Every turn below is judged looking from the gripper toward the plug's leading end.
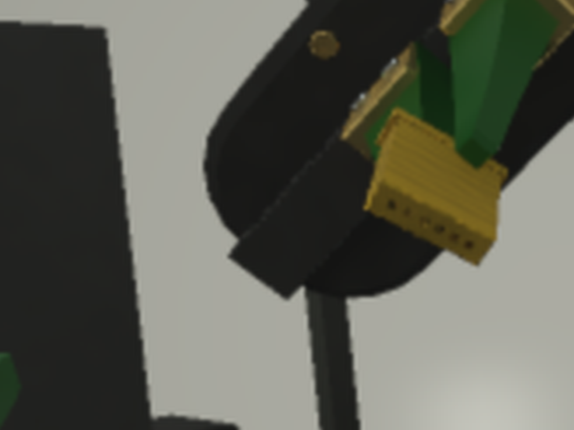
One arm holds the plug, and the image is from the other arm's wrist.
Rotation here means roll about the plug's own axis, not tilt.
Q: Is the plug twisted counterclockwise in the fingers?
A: no
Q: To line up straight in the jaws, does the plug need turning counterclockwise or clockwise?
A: counterclockwise
